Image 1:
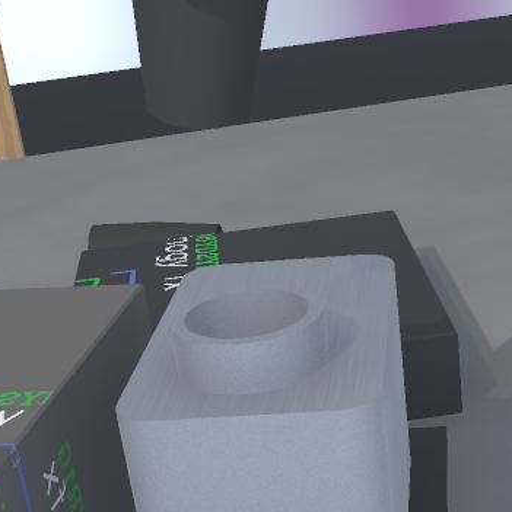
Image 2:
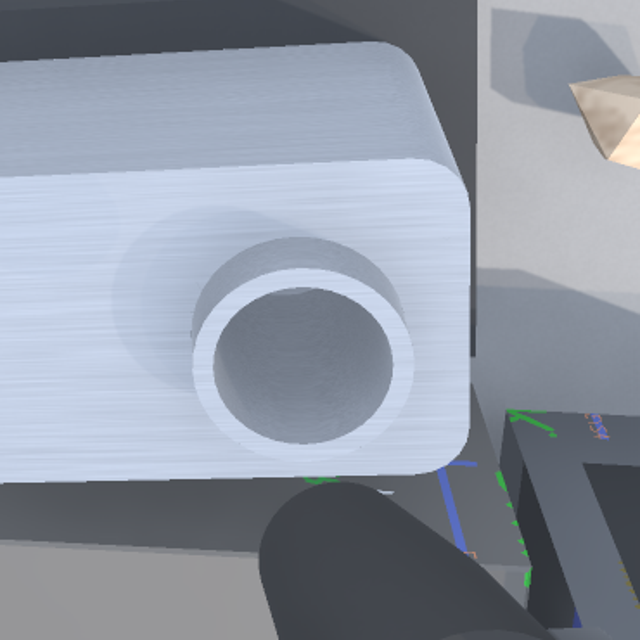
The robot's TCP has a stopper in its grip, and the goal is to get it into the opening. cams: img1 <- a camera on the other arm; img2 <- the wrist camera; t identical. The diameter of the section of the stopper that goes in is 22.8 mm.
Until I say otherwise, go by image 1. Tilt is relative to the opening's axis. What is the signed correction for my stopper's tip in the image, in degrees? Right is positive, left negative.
9°
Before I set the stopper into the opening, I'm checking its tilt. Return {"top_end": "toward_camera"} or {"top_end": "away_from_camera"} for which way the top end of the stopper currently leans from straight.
{"top_end": "toward_camera"}
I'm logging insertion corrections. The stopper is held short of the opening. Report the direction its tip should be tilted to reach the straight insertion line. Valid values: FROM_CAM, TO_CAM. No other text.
TO_CAM
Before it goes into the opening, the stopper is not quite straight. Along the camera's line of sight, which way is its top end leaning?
Toward the camera
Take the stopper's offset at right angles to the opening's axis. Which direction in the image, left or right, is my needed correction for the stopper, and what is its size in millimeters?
Right, 3.1 mm
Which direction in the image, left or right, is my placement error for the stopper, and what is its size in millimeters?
Left, 3.1 mm
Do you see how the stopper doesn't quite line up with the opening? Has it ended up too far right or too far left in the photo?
It's ended up too far left.
